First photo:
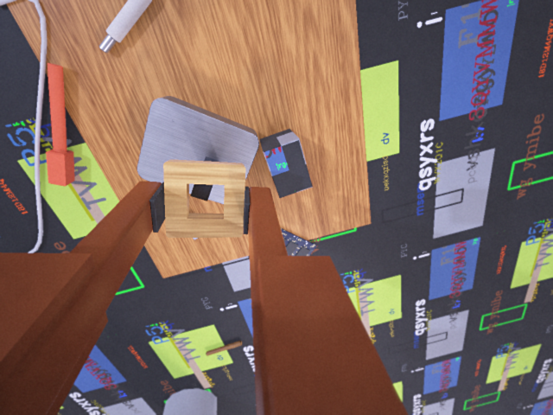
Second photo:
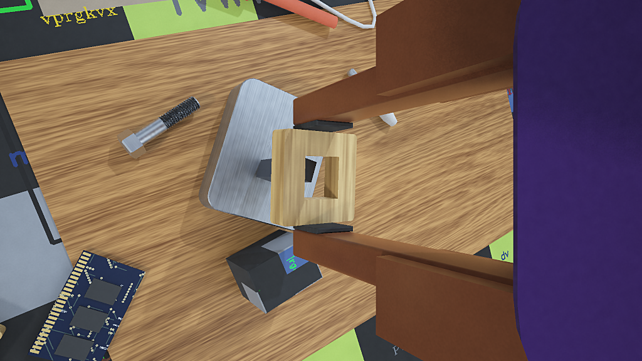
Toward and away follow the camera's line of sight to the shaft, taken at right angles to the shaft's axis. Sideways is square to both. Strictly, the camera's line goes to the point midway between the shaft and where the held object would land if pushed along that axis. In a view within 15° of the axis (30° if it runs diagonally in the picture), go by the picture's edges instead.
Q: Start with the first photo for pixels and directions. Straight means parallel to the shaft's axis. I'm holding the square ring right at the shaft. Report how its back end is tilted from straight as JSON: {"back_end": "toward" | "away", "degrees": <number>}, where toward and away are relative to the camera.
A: {"back_end": "toward", "degrees": 11}
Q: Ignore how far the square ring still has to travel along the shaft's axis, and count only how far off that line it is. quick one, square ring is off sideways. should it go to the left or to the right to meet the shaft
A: to the left
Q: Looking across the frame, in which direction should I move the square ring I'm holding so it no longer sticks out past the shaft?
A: To the left.
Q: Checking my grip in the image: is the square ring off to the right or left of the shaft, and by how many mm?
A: Right, 3.6 mm
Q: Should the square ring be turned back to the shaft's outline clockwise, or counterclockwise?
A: clockwise
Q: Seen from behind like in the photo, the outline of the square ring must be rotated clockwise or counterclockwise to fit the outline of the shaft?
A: clockwise
